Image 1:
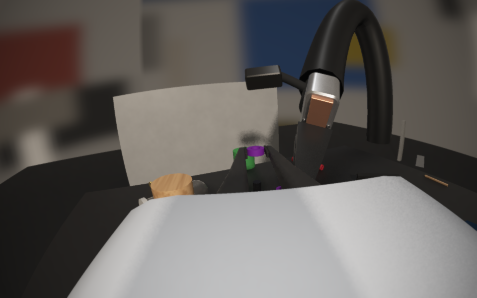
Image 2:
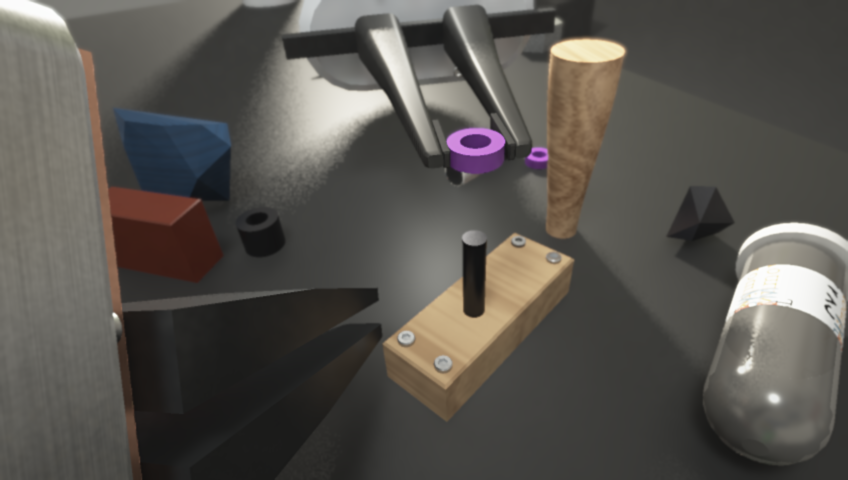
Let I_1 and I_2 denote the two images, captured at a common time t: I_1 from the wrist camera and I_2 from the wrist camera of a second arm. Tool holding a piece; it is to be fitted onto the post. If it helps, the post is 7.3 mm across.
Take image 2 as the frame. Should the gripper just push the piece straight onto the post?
Yes. It's lined up and straight, so push it straight on.
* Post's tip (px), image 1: (256, 181)
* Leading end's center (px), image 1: (255, 154)
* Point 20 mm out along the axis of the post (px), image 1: (256, 160)
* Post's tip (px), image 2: (474, 237)
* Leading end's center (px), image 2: (475, 159)
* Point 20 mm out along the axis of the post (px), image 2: (475, 179)
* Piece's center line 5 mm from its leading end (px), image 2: (475, 142)
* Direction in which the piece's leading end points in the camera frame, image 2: [0.06, 0.78, 0.63]
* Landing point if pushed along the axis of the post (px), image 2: (474, 237)
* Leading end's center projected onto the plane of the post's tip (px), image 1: (256, 181)
